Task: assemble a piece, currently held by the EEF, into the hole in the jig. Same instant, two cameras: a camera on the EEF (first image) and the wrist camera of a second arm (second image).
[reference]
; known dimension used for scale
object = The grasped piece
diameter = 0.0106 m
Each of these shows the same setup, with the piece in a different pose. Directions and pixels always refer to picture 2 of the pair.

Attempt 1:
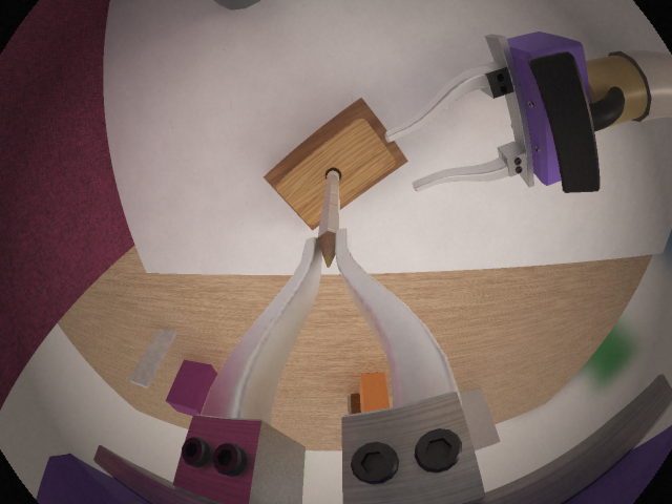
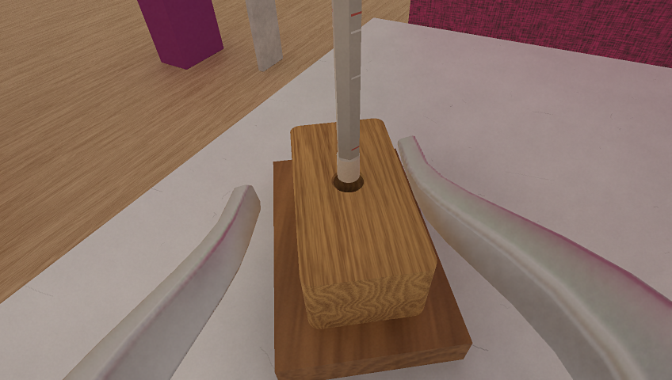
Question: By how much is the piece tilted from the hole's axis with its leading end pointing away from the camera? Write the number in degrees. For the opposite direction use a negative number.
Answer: 0
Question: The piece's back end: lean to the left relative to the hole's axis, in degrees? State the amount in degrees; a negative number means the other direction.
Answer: 0
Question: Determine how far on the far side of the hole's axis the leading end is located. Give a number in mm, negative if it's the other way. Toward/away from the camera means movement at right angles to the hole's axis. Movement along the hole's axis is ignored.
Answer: 0.0
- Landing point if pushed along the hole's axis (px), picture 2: (348, 180)
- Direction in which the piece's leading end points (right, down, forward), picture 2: [0.03, 0.71, 0.71]

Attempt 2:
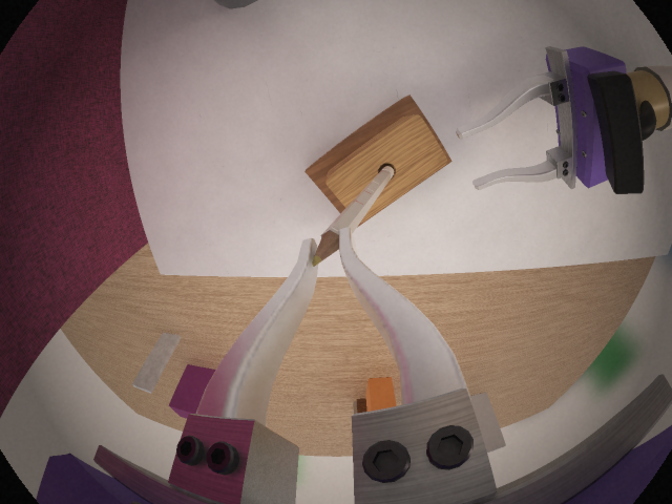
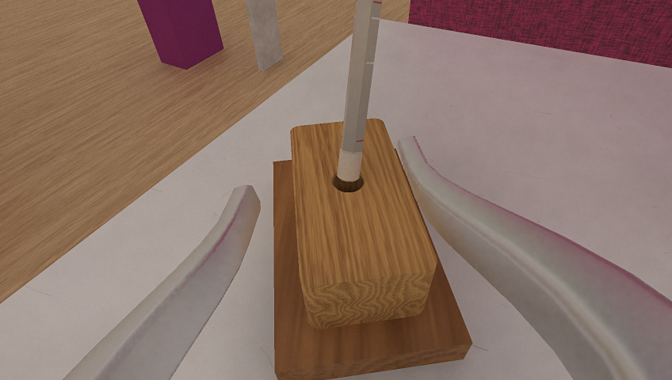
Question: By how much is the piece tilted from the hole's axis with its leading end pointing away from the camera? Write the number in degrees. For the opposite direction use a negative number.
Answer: -21
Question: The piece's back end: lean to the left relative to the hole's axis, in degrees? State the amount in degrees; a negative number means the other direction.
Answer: -7
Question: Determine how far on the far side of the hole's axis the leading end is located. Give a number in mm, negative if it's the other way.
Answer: -0.8
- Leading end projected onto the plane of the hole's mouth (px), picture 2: (348, 181)
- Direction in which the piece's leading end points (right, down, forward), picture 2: [-0.09, 0.91, 0.41]

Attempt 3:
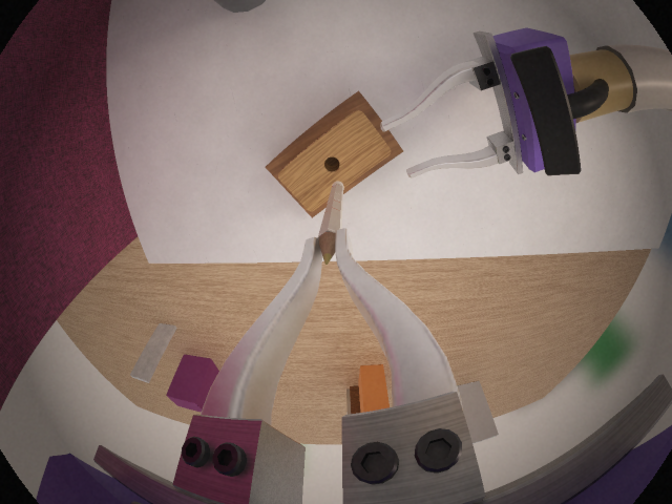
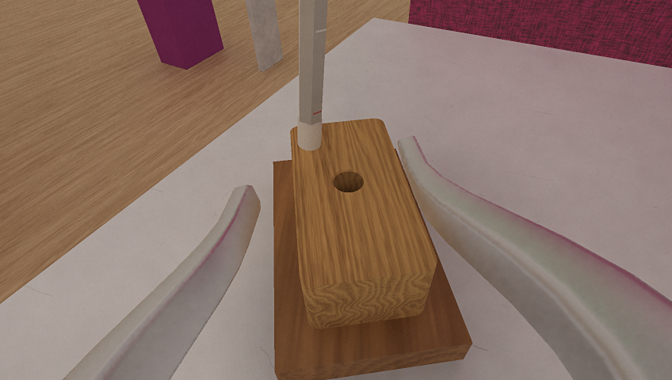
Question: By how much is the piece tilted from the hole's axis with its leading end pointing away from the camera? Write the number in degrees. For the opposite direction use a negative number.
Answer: 1
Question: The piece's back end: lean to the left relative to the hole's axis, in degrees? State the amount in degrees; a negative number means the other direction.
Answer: -6
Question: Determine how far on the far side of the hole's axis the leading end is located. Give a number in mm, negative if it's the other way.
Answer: 5.1
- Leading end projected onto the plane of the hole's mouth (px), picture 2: (312, 175)
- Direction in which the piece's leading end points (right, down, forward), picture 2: [-0.07, 0.70, 0.72]
